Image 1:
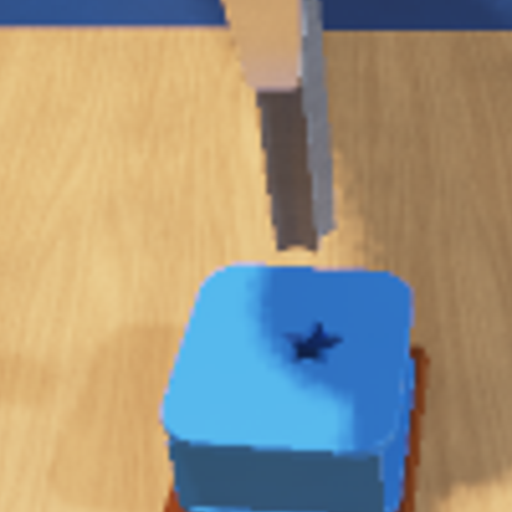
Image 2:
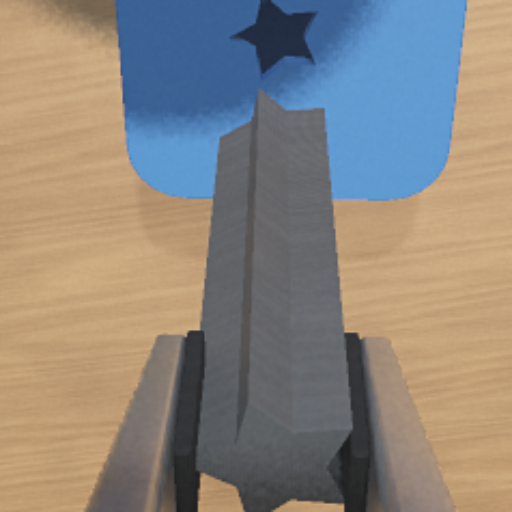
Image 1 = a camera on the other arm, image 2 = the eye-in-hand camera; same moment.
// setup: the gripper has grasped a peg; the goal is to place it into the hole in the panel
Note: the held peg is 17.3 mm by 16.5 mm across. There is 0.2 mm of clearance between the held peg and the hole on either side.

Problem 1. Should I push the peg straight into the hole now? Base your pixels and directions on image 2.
Yes. It's lined up and straight, so slide it straight in.

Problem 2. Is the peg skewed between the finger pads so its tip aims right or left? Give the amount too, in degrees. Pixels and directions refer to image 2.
0°

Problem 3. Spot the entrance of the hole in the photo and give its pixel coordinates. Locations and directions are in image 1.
[312, 343]

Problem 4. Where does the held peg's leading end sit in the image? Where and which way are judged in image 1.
[302, 234]

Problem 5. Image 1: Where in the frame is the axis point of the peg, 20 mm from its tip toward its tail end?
[296, 173]

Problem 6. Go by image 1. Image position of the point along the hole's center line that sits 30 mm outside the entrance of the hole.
[305, 264]

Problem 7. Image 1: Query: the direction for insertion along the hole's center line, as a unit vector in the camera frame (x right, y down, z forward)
[0.01, 0.81, 0.58]

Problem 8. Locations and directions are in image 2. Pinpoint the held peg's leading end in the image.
[276, 137]

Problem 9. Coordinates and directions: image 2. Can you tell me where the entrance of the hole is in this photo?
[277, 38]

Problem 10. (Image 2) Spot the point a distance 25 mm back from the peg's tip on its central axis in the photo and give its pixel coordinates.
[276, 224]

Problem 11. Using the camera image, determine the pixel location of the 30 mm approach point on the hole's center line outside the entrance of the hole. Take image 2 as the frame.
[276, 107]

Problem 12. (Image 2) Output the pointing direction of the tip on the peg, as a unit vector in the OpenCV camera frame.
[0.01, -0.54, 0.84]

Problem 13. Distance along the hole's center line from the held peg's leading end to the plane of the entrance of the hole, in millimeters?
40.4 mm

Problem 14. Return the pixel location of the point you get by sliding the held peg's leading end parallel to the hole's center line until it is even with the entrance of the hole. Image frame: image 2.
[277, 39]

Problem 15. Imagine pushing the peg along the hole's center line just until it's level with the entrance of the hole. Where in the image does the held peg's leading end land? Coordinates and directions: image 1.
[311, 343]
